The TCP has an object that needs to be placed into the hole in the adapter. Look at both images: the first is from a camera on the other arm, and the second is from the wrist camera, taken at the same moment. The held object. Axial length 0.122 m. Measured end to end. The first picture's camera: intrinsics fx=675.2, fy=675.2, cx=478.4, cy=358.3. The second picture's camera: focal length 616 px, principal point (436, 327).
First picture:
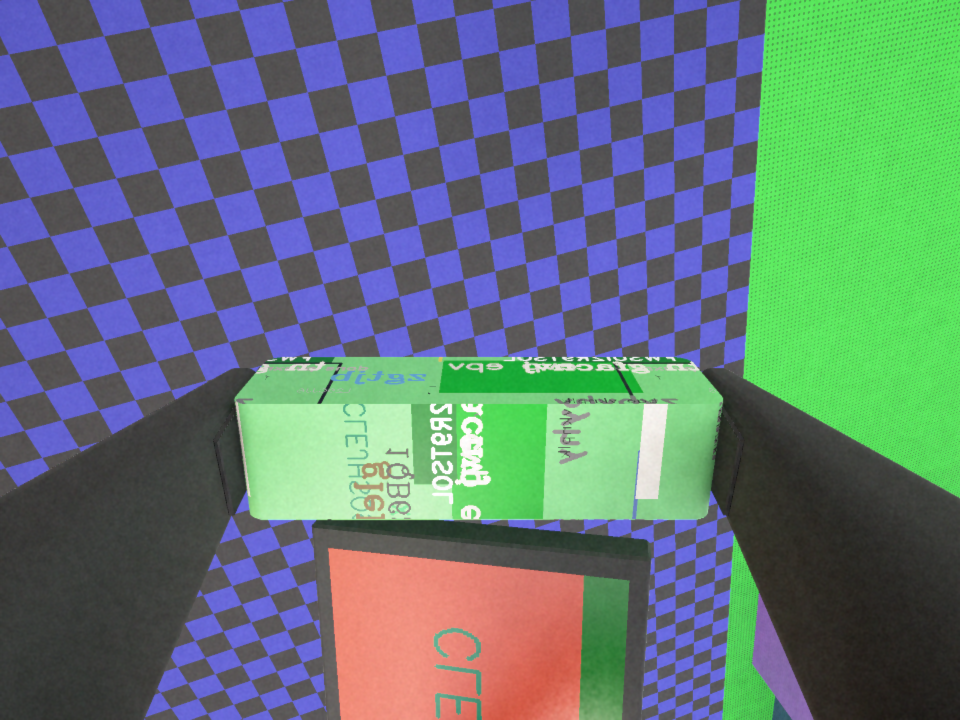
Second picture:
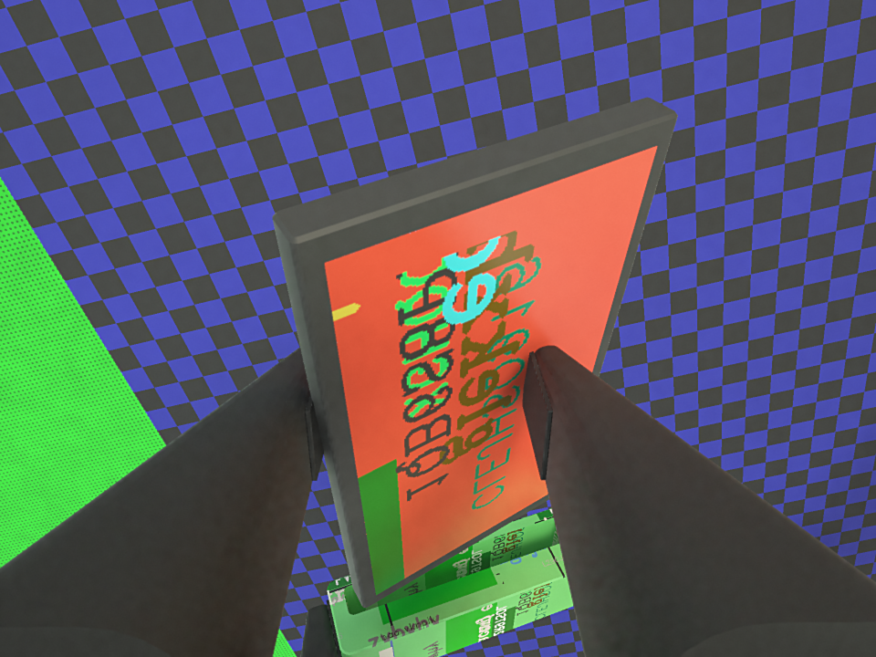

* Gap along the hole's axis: 12.8 mm

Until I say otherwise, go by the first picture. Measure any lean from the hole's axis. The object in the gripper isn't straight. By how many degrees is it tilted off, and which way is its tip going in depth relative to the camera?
6°, tip away from the camera

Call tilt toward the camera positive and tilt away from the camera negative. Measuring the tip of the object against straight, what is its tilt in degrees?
-6°

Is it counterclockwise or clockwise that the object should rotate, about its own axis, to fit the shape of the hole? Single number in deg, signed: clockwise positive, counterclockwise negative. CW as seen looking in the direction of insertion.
12

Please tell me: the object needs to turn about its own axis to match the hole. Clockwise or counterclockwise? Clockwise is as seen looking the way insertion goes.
Clockwise
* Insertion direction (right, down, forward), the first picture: [0.00, -0.94, -0.35]
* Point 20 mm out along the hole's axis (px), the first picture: (485, 564)

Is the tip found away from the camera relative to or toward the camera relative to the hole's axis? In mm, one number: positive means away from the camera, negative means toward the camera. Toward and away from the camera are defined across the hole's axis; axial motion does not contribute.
1.0

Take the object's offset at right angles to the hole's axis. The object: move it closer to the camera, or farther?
Closer
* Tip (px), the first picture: (475, 531)

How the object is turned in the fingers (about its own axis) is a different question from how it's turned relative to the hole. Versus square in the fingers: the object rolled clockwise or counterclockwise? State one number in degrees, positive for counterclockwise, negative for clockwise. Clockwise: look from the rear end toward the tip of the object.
31
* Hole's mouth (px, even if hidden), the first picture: (485, 478)

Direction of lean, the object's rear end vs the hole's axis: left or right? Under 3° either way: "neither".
neither
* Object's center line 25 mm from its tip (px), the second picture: (469, 490)
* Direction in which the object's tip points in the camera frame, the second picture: [-0.01, 0.70, 0.71]
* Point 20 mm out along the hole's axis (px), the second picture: (460, 526)
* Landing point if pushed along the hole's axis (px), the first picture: (475, 475)
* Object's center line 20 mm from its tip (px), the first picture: (476, 616)

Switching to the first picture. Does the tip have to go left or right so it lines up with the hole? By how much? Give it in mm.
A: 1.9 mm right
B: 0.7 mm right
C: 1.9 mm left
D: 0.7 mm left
A
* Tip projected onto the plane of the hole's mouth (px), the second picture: (464, 558)
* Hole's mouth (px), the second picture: (459, 563)
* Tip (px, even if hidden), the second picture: (465, 534)

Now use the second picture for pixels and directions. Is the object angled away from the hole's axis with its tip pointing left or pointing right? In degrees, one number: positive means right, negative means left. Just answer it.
-2

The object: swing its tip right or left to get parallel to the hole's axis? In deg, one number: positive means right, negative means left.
2
